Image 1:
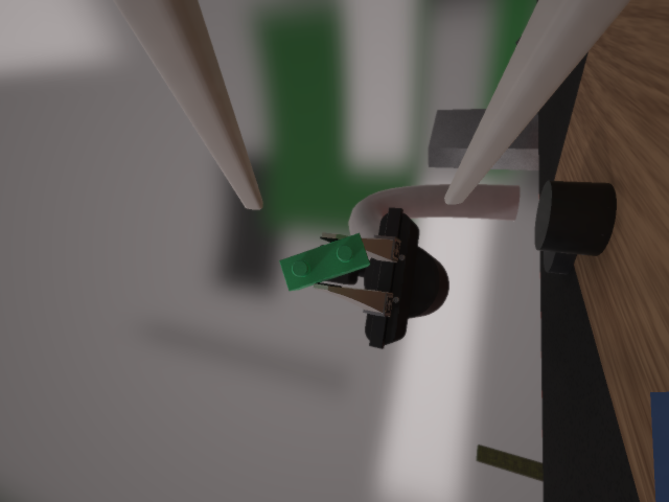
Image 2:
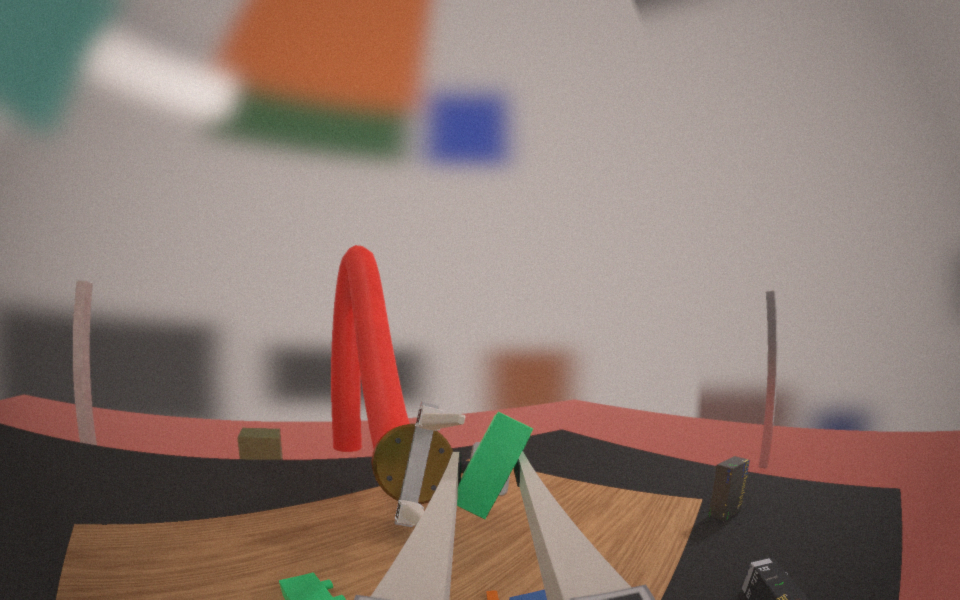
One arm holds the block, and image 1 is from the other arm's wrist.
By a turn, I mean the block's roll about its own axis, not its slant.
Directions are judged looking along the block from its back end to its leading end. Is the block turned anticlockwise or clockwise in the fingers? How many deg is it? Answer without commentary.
Clockwise, 27.6 degrees
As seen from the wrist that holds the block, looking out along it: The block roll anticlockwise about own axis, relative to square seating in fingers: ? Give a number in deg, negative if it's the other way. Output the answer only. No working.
-27.6
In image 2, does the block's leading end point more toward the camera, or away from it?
Away
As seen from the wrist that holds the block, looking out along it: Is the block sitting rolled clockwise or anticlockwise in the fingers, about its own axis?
Clockwise
